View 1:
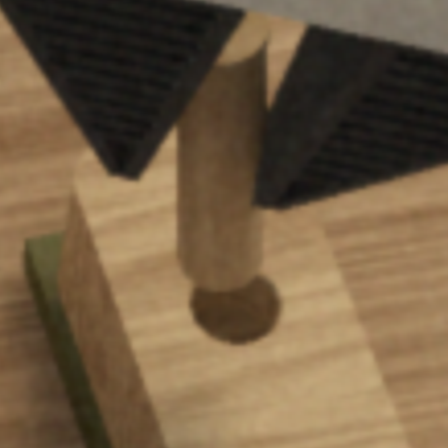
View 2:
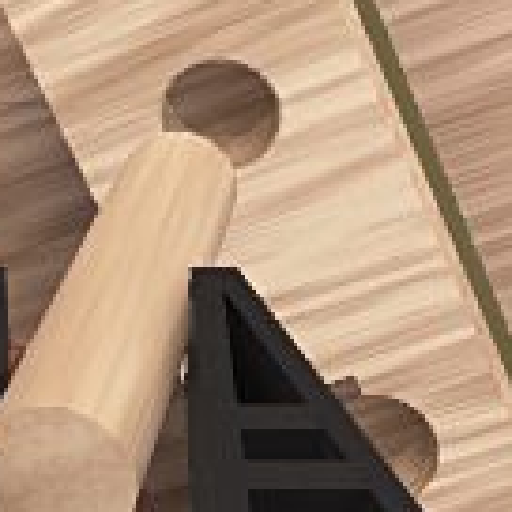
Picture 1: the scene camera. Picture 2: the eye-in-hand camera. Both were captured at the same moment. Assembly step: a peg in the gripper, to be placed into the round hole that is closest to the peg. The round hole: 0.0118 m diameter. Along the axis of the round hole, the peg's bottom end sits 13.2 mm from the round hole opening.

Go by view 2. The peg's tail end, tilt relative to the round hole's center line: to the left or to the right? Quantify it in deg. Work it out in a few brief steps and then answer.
Tip at [179, 185]
30 mm back along its center line: [112, 343]
If it were straight, that would be at [161, 345]
The difference has a component of 49.6 px to the left
At about 13.45 px/mm, that's 49.6 / 13.45 = 3.7 mm
Its tail end leans asin(3.7 / 30) = 7° that way, so its tip points to the right
Answer: left, 7 deg

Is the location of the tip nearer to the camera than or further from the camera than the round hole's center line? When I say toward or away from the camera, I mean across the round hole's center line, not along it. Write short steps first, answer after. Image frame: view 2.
View 2: tip at [179, 185], round hole at [219, 119]
View 1: tip at [220, 255], round hole at [235, 304]
Let g be the gap along the axis, d the offset away from view 2's camera, and s the offset to the right in view 2
s ≈ -3.3 mm
In view 2 it looks 6.3 mm out along the axis: 0.36 g + 0.93 d + 0.03 s = 6.3
In view 1 it looks 5.6 mm out along the axis: 0.55 g - 0.84 d + 0.03 s = 5.6
Solving: g = 13.1 mm, d = 1.8 mm
Answer: further
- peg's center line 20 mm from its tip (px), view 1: [220, 165]
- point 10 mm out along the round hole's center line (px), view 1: [245, 263]
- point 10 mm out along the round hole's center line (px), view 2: [217, 157]
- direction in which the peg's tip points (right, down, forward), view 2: [0.21, -0.34, 0.92]
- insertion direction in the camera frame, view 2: [0.09, -0.34, 0.94]
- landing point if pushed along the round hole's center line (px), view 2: [184, 133]
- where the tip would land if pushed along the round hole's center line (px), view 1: [207, 311]

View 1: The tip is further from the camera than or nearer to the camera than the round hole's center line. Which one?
nearer

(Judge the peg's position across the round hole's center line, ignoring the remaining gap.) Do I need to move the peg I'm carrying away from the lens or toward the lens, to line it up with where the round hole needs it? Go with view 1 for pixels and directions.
I need to move it away from the lens.
